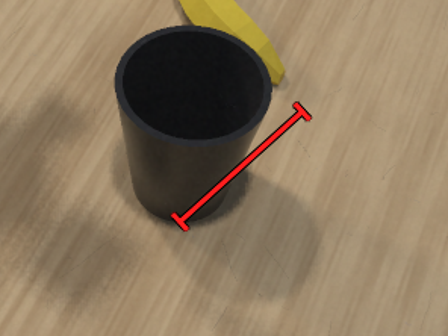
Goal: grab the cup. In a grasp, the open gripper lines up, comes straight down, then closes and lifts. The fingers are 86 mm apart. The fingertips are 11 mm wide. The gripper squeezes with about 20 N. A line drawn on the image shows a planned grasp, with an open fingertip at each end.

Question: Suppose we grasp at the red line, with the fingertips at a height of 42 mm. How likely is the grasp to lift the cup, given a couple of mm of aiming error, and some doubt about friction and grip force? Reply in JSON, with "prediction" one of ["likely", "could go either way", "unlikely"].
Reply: {"prediction": "unlikely"}
